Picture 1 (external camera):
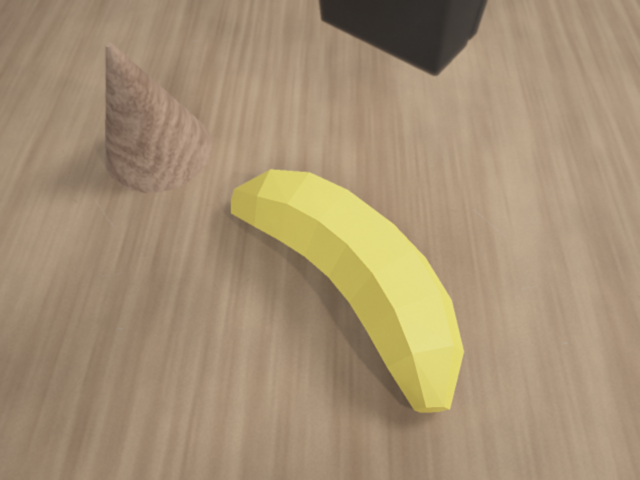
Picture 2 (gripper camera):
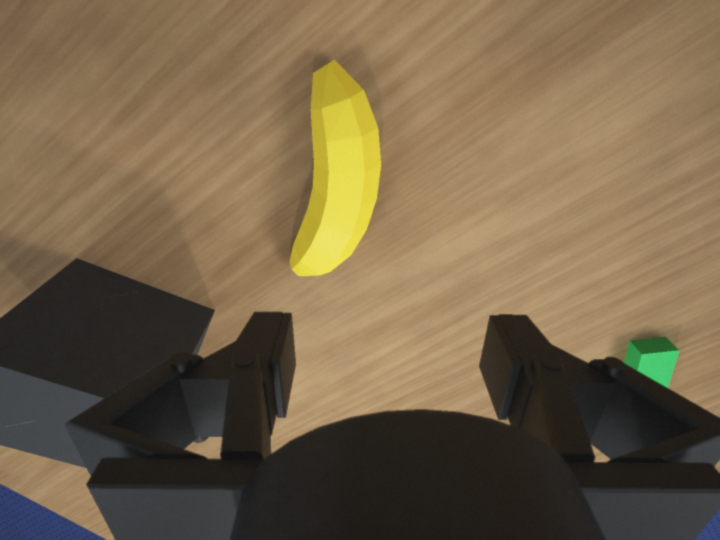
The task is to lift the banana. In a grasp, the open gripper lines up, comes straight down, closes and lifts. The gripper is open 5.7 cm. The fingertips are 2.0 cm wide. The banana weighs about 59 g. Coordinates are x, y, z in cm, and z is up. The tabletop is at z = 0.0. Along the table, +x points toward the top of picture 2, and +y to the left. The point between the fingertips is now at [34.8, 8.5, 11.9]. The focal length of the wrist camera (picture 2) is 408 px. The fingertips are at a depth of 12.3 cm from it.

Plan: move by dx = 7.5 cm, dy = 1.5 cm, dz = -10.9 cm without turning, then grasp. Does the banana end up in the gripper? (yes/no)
no
